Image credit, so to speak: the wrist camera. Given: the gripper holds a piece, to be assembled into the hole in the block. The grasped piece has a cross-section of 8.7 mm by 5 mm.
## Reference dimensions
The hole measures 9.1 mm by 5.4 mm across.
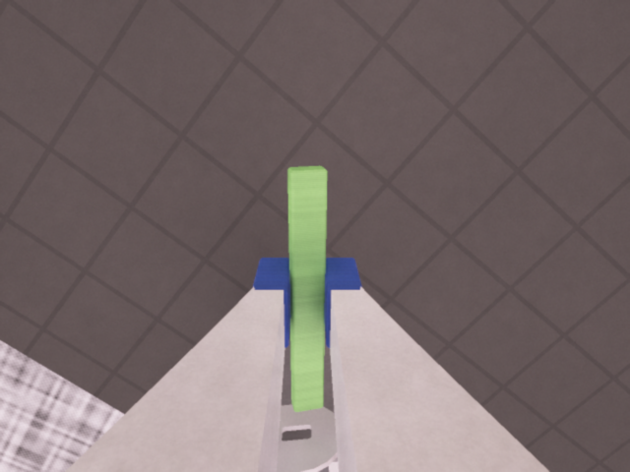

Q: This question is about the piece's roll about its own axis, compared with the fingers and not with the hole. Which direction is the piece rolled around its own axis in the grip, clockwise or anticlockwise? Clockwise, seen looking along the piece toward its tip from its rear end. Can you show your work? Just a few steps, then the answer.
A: Across its tip, its midline runs from [294, 407] to [320, 402]
Square in the fingers, that would run from [294, 405] to [320, 405]
So it's rolled about 13° anticlockwise
Final answer: anticlockwise

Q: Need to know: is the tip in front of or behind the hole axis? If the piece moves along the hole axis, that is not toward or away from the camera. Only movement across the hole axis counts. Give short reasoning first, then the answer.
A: Tip at [307, 405], hole at [296, 432]
Gap along the axis ≈ 8.2 mm
Pushed straight in, it lands at [310, 427]
Its miss has a component of 2.8 px away from the viewer
Scale that way ≈ 2.56 px/mm
Offset = 2.8 / 2.56 = 1.1 mm
Final answer: behind

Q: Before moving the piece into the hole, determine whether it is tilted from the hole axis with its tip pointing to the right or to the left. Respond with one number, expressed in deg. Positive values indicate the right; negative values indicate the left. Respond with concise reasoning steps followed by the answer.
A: Tip at [307, 405]
50 mm back along its center line: [307, 246]
If it were straight, that would be at [285, 245]
The difference has a component of 21.3 px to the right
At about 3.98 px/mm, that's 21.3 / 3.98 = 5.4 mm
Its rear end leans asin(5.4 / 50) = 6° that way, so its tip points to the left
Final answer: -6

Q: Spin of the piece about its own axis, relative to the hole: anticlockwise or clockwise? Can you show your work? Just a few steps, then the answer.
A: Across its tip, its midline runs from [294, 407] to [320, 402]
Matched to the hole, that would run from [294, 405] to [320, 405]
So it's rolled about 13° anticlockwise
Final answer: anticlockwise

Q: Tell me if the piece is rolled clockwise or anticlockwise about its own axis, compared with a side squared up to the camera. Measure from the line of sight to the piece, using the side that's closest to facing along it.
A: anticlockwise

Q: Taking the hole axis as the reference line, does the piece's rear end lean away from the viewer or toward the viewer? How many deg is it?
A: 3 deg toward

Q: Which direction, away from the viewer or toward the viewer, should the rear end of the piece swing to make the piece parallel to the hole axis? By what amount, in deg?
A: 3 deg away

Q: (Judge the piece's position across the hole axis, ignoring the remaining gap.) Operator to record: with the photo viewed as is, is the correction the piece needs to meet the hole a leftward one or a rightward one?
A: Leftward

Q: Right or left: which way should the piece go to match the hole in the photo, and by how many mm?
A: Left, 4.3 mm

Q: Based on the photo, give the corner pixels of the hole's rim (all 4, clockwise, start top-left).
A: [281, 427], [311, 424], [311, 438], [280, 441]

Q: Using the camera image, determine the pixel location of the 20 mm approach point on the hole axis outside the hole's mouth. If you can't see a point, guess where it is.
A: [287, 376]

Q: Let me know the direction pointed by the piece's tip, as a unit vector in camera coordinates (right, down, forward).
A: [0.00, 0.94, 0.35]

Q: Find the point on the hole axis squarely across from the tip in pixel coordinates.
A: [292, 410]

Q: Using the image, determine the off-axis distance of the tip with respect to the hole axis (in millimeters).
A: 4.5
